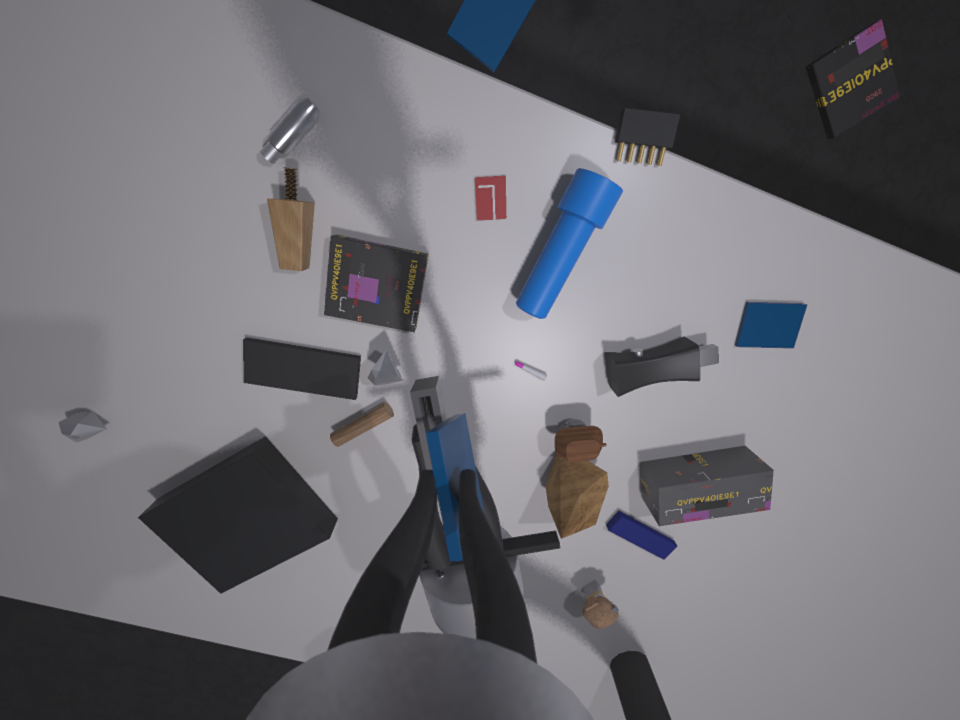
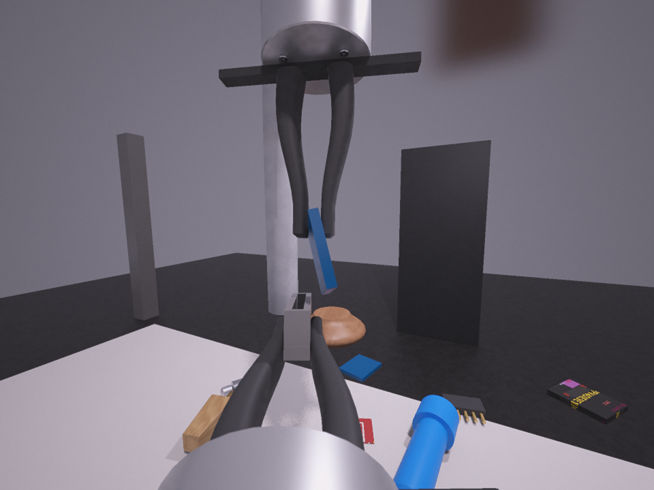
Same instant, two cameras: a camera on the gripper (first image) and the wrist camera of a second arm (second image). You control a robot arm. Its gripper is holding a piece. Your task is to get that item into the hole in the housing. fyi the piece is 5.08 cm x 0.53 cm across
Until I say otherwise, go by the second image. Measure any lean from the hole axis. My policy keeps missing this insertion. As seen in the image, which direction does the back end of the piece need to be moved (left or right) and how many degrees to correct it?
Right, 13 degrees

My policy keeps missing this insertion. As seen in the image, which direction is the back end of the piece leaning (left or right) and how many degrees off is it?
Left, 13 degrees

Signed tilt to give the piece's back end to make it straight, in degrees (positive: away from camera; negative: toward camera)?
-11°

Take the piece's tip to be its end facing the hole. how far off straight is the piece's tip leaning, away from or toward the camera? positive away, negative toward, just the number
-11°

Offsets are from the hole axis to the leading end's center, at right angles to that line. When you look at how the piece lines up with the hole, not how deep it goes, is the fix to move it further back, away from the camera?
Yes

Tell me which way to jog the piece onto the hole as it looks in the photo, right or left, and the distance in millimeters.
Left, 16 millimeters
